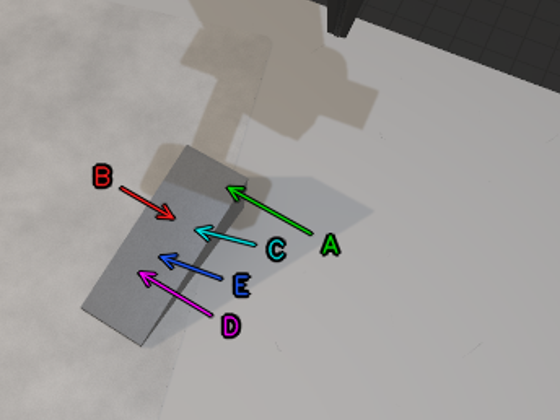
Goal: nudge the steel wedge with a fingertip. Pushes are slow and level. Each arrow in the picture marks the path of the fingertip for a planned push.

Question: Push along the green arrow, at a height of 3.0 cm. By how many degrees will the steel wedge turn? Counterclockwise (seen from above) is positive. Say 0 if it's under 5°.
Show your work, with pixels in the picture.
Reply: The push goes from (310, 233) to (228, 187).
In the picture, it goes mostly left.
The center of mass is at (179, 228). Projected to the push's height, it's at (179, 213).
The push's line passes above the center of mass.
Pushing left, above the center of mass, turns it counterclockwise.
Answer: 10
